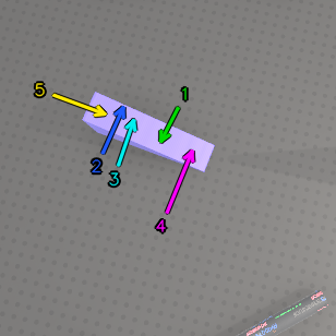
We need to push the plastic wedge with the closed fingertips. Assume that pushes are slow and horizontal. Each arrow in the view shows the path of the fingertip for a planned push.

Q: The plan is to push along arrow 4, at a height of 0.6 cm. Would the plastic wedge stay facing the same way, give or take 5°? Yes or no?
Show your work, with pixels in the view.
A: The push goes from [167, 212] to [191, 151].
In the view, it goes mostly up.
The center of mass is at [137, 129].
The push's line passes right of the center of mass.
Pushing up, right of the center of mass, turns it counterclockwise.
Answer: No
